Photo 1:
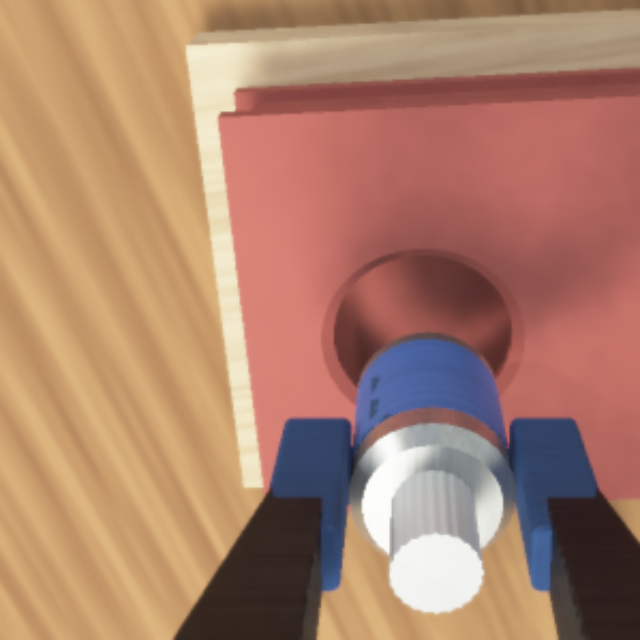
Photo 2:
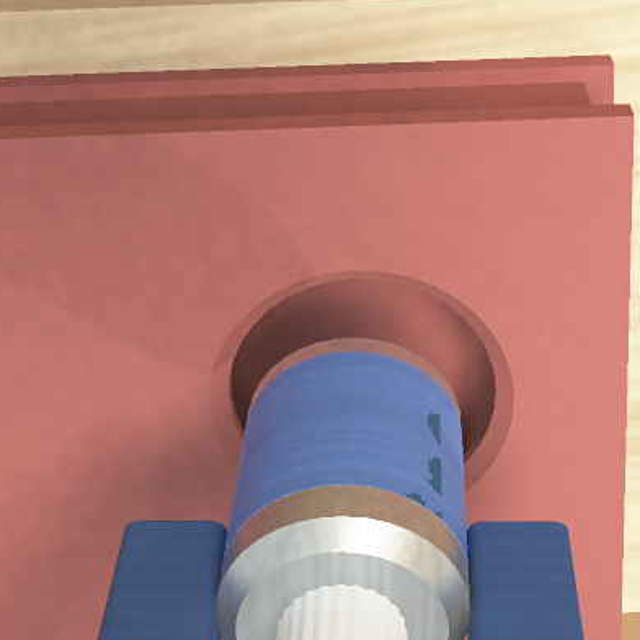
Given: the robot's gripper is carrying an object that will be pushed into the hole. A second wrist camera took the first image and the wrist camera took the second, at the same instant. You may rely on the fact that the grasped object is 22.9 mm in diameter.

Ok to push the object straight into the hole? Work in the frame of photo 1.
Not yet. Swing the object's tail end 3 degrees to the far side, pivoting on its leading end. Move the object 4.4 mm to the near side. Then push it straight in.
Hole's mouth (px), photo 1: (423, 341)
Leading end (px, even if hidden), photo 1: (426, 388)
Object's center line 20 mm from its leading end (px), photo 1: (430, 464)
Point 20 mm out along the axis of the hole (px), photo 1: (425, 413)
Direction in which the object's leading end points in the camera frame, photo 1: [-0.01, -0.26, 0.97]
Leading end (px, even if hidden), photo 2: (355, 412)
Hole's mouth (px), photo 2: (362, 403)
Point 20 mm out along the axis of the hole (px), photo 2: (355, 526)
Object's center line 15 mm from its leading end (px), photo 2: (349, 515)
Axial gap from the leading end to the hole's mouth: 7.5 mm
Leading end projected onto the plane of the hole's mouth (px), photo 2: (357, 371)
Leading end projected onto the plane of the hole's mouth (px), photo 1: (425, 363)
